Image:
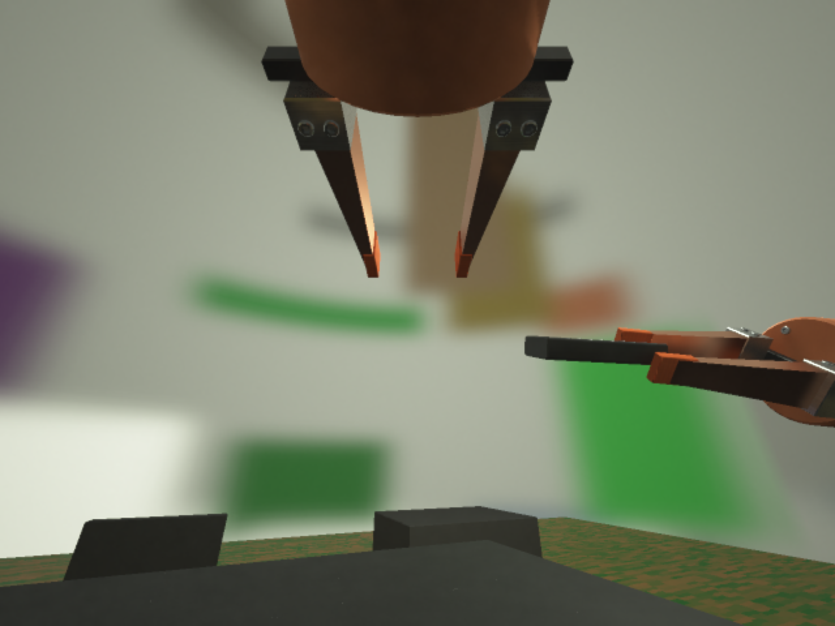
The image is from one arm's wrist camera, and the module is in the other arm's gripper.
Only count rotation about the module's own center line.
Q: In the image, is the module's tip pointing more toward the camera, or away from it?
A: toward
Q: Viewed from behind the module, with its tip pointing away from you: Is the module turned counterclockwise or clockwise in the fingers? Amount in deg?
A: 22° clockwise
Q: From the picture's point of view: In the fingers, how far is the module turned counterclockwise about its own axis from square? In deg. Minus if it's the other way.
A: 22
